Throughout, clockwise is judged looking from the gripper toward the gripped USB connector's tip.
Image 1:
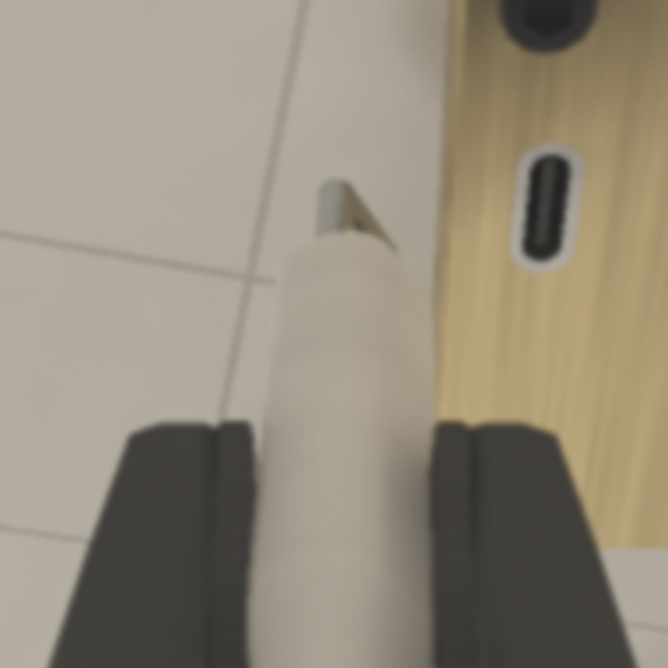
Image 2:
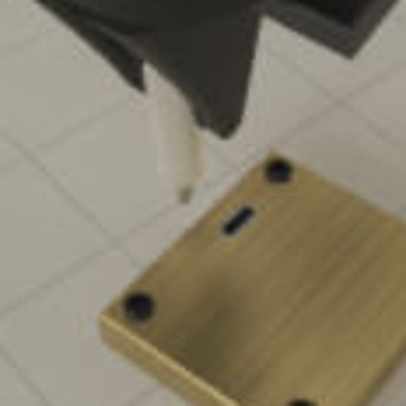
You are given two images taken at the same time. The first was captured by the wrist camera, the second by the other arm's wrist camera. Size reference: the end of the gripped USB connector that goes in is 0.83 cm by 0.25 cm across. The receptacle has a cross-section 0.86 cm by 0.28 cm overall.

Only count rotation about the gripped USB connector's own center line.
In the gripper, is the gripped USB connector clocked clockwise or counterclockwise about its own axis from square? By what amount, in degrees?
Counterclockwise, 30°

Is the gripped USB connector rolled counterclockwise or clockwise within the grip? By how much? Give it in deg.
Counterclockwise, 30°
